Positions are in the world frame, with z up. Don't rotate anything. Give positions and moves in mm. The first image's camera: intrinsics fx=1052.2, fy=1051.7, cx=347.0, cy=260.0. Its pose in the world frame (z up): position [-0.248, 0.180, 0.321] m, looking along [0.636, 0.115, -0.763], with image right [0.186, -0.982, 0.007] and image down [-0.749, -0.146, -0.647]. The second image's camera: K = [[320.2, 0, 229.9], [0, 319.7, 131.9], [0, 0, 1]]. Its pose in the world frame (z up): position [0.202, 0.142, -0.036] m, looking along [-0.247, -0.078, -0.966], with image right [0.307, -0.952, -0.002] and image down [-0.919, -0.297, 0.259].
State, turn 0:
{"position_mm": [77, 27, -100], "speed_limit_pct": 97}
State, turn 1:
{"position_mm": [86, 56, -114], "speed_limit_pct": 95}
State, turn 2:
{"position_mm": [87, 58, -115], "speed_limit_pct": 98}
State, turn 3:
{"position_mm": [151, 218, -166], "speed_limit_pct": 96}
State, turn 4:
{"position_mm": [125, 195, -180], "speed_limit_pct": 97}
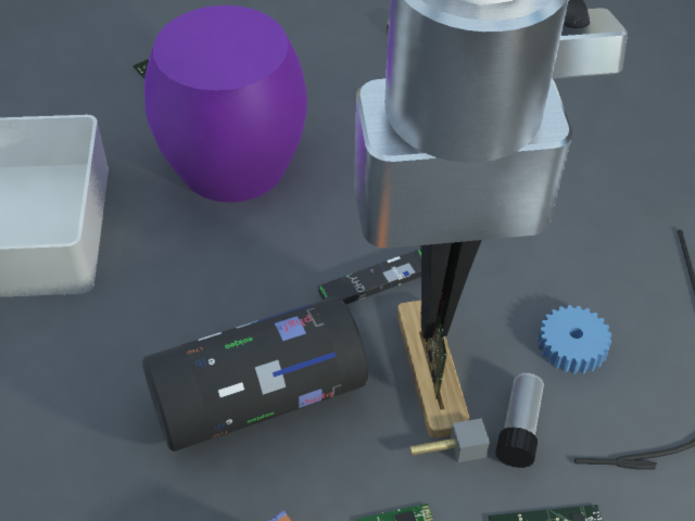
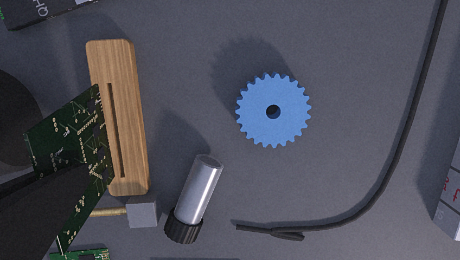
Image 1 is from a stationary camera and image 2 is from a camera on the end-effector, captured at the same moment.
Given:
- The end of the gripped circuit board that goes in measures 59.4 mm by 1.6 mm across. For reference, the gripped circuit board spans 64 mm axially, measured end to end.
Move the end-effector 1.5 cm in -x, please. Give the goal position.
[110, 195, -180]
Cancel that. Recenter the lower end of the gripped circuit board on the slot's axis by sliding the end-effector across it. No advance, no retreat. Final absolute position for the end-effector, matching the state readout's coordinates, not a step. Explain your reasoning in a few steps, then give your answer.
Now at [125, 195, -180]
Move by [-2, -2, 0]
x: 125 - 2 = 123
y: 195 - 2 = 193
z: -180 + 0 = -180
Final answer: [123, 193, -180]
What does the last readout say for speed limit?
97%
